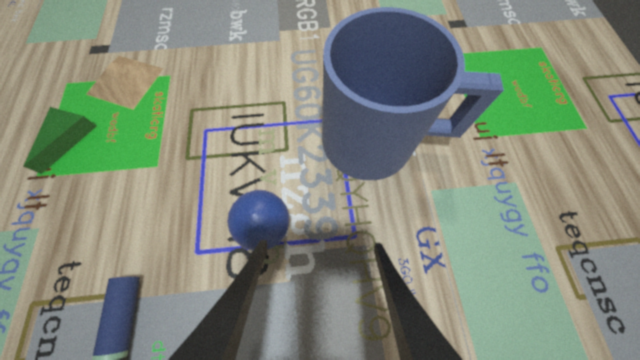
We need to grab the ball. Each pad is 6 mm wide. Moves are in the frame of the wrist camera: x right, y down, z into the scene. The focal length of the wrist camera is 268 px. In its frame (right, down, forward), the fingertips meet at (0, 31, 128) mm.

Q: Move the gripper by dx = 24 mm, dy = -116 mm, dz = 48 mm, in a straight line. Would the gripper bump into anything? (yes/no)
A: yes

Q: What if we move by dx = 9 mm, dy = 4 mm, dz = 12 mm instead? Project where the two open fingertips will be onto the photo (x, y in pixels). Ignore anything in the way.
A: (289, 245) and (387, 248)

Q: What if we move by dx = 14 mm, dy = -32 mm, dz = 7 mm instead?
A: (297, 177) and (399, 180)

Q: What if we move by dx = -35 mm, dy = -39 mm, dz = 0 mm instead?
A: (193, 163) and (300, 165)

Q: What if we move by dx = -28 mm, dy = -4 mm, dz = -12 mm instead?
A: (197, 242) and (315, 245)

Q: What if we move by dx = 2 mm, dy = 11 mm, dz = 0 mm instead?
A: (271, 266) and (378, 269)

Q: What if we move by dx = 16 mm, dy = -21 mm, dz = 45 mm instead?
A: (305, 194) and (384, 196)

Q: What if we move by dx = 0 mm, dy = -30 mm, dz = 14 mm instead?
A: (273, 181) and (369, 184)
